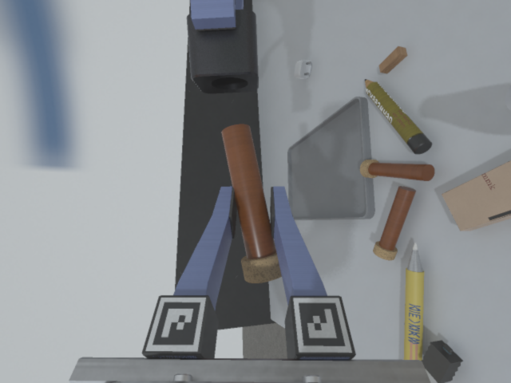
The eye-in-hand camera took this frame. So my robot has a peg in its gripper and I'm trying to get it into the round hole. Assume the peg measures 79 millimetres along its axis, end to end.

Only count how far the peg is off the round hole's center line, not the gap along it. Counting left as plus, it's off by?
-1.9 mm
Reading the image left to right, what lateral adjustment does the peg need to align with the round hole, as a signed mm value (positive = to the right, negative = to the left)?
-1.9 mm
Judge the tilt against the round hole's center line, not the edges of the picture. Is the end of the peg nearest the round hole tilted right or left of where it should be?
left
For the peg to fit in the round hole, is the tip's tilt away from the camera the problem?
Yes
